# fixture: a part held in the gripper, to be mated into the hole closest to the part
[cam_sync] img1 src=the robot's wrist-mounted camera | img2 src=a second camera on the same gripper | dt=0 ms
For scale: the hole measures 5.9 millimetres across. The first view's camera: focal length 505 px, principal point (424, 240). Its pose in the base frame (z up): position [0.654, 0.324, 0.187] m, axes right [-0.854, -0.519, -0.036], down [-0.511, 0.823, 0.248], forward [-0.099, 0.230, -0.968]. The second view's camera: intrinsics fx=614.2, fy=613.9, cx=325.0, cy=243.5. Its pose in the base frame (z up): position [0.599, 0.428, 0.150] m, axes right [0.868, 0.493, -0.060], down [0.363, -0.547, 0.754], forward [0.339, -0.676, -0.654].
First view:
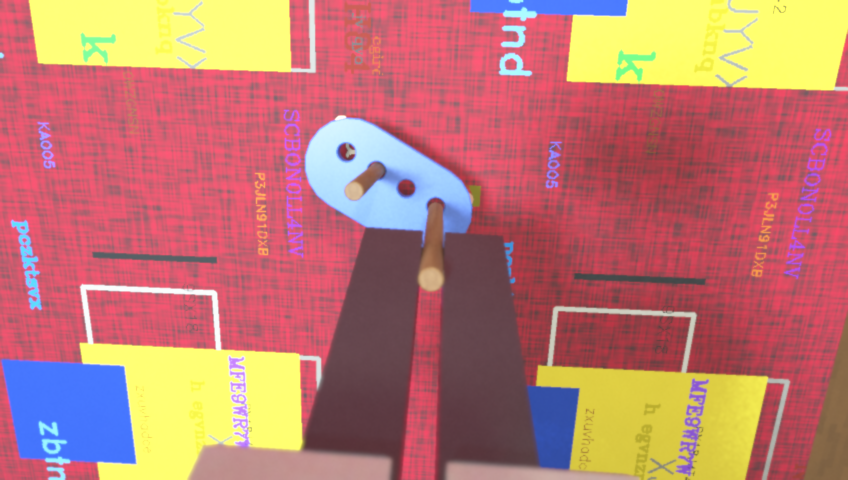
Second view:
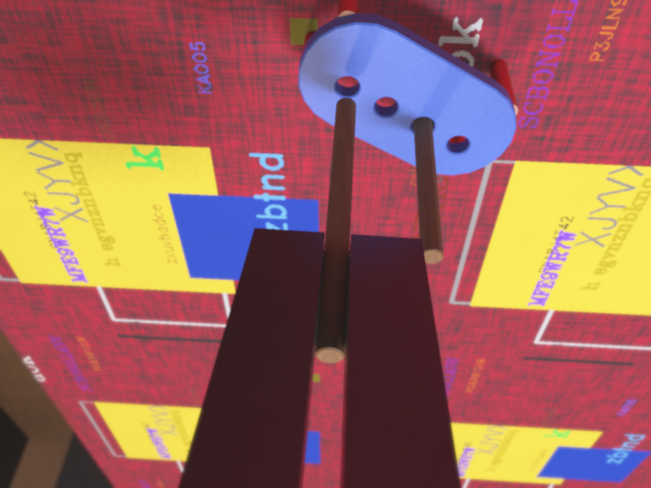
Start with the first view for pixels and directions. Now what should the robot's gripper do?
It's lined up and straight, so slide it straight in.
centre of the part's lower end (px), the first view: (435, 209)
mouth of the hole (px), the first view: (435, 206)
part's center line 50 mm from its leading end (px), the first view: (432, 253)
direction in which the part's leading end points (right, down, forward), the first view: [0.03, -0.25, 0.97]
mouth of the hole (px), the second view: (347, 87)
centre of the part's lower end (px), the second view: (346, 105)
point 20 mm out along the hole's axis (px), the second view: (344, 140)
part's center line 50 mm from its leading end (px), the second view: (335, 272)
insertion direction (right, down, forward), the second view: [0.06, -0.75, 0.65]
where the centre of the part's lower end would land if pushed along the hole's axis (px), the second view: (347, 88)
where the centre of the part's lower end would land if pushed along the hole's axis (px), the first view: (435, 205)
